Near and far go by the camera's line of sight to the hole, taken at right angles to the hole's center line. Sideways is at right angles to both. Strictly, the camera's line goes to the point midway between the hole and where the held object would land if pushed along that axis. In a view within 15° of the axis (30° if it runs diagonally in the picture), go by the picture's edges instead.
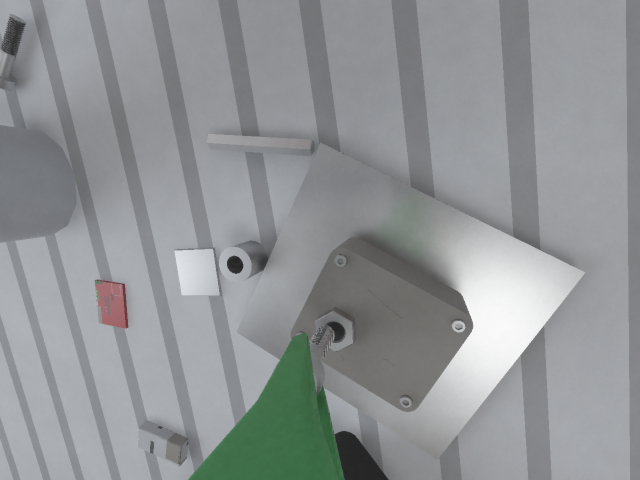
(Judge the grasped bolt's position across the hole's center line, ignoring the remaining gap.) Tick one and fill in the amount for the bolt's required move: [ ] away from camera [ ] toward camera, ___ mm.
Toward camera, 2 mm

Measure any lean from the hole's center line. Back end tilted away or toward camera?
toward

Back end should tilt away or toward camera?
away

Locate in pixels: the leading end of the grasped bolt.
[326, 334]

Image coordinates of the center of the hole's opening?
[334, 332]

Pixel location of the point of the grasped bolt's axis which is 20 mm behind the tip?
[314, 352]

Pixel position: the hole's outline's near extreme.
[339, 324]

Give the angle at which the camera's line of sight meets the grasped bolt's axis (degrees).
23°

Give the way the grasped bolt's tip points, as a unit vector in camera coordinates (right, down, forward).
[0.25, -0.10, 0.96]

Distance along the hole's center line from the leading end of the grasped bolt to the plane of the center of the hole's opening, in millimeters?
2 mm

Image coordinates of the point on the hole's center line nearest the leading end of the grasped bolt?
[333, 334]

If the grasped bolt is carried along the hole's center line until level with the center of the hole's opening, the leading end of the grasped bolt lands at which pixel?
[327, 332]

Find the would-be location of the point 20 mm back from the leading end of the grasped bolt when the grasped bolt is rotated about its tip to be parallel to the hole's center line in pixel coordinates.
[311, 357]

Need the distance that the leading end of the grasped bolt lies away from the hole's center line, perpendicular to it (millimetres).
3 mm
